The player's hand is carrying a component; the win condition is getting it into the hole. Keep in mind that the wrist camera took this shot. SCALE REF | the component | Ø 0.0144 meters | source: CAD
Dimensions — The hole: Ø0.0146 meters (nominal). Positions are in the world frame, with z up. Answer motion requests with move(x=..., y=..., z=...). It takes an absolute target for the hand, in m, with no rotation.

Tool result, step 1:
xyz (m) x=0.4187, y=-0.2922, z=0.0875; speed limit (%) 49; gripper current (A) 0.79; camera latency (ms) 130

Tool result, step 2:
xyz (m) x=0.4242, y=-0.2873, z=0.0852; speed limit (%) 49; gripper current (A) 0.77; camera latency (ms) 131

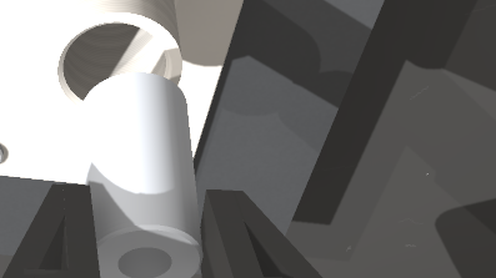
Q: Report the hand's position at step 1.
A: x=0.4187, y=-0.2922, z=0.0875
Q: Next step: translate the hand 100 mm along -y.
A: move(x=0.4242, y=-0.3873, z=0.0852)
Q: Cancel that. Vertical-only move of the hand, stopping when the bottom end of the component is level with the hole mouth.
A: move(x=0.4242, y=-0.2873, z=0.0760)
